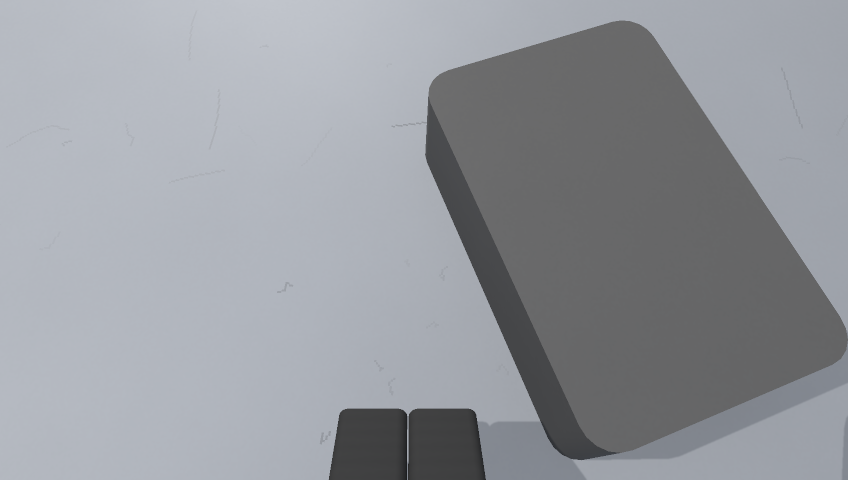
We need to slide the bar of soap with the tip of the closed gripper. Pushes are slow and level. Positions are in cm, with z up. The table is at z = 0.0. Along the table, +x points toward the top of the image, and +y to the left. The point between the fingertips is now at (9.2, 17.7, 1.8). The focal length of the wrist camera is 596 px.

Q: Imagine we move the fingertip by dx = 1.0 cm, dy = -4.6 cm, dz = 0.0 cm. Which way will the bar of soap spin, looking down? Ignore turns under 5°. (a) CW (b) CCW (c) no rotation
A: b

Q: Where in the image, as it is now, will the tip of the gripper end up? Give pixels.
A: (676, 383)

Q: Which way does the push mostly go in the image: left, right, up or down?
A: right
